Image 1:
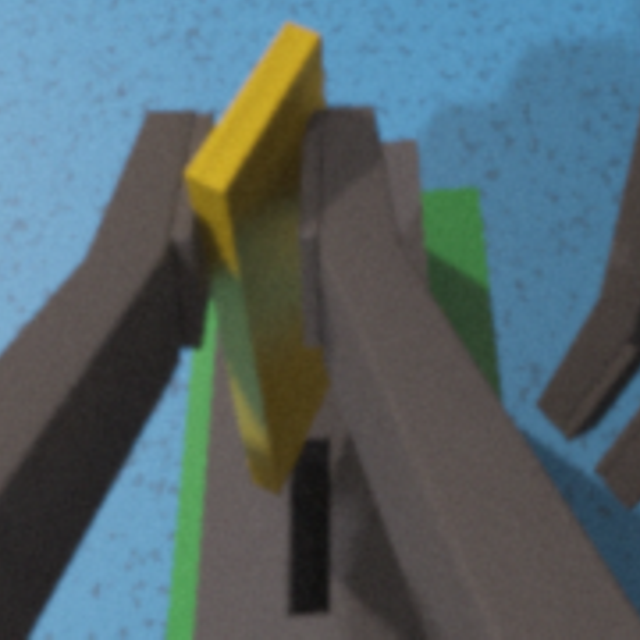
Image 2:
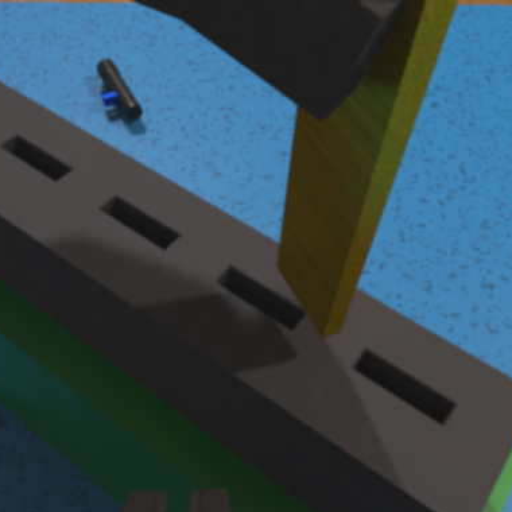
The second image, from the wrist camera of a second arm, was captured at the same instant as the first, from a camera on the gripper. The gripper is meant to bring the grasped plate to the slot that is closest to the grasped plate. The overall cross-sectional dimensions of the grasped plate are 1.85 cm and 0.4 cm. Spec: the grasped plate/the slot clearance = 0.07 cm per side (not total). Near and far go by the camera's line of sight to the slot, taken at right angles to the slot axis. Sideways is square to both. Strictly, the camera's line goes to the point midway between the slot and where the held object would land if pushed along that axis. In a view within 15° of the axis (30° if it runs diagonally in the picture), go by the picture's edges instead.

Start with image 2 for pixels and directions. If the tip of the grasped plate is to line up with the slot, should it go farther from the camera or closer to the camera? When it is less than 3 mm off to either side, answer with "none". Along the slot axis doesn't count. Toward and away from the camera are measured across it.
farther

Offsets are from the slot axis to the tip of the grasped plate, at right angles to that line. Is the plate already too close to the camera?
Yes

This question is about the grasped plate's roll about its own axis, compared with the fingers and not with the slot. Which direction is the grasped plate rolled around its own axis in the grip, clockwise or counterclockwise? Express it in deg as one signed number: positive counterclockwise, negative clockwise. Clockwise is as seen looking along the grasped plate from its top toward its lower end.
-26.4

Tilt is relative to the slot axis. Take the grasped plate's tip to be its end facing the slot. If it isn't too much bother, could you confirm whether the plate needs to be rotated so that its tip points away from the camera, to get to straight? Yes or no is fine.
No

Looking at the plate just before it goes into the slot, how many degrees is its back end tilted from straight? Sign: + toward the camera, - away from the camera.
+3.5°

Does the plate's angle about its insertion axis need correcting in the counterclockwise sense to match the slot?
Yes.

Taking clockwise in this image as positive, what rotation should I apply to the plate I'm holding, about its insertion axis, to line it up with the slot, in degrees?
-27.1°

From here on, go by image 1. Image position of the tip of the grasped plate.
(298, 420)

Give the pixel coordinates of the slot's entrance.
(310, 522)

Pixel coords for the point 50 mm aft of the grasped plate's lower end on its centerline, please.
(274, 233)

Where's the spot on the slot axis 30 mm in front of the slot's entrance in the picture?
(283, 441)

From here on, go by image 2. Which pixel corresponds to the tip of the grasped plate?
(307, 298)

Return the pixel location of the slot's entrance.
(260, 296)

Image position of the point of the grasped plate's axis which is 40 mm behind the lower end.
(343, 140)

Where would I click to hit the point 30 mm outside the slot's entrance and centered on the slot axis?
(271, 190)

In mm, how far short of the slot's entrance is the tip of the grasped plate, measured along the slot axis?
7.0 mm

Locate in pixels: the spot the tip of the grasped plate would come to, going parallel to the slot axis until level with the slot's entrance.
(302, 318)

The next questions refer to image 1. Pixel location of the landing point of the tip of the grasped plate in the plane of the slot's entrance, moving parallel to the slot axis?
(304, 438)

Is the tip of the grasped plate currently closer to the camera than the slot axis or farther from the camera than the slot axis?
farther

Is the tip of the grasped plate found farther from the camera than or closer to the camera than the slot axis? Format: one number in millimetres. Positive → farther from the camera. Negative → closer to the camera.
+9.9
